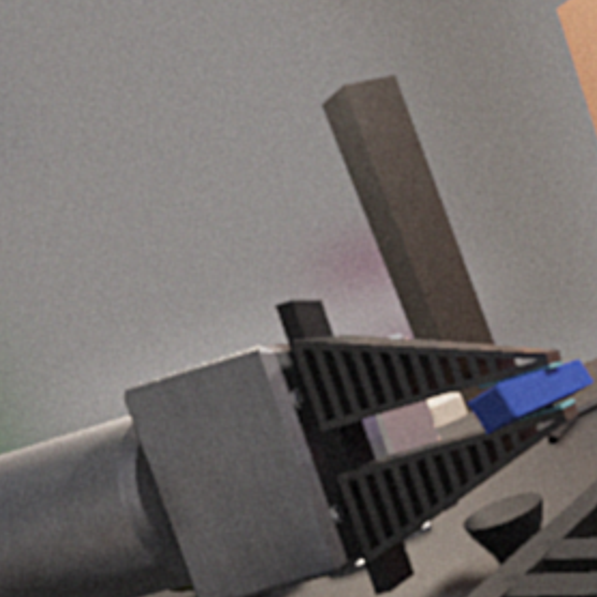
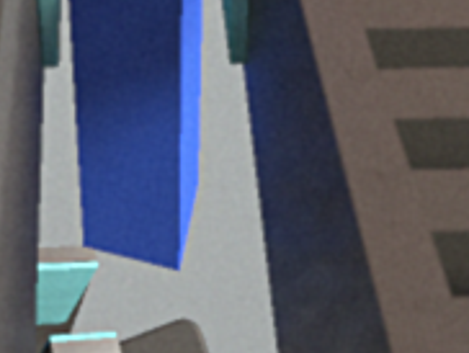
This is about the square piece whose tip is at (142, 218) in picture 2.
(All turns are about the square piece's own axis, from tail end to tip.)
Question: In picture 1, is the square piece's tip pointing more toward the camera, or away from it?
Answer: toward
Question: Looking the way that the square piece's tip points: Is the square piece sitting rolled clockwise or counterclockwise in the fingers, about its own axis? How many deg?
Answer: 15° clockwise
